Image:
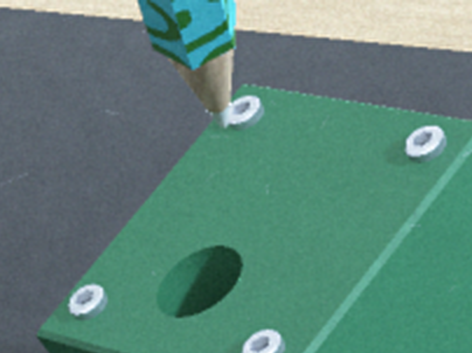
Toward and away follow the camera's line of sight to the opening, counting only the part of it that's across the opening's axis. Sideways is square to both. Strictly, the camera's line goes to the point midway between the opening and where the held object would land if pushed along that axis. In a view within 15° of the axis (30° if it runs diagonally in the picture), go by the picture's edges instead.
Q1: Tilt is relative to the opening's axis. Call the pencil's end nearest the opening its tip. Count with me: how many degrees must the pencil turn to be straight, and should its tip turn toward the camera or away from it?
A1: 30 degrees, toward the camera.
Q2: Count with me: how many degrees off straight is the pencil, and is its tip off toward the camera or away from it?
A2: 30 degrees, away from the camera.
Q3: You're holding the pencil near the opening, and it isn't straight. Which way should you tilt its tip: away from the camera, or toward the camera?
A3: toward
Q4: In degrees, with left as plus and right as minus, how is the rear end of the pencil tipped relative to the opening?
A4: -7°
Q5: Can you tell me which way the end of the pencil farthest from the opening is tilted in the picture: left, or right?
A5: Right
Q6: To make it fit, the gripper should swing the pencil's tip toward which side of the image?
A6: Right
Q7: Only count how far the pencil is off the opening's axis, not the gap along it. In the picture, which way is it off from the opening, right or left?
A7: right
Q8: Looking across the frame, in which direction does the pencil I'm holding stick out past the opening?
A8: To the right.
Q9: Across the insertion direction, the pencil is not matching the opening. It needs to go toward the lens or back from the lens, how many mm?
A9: Toward the lens, 3 mm.
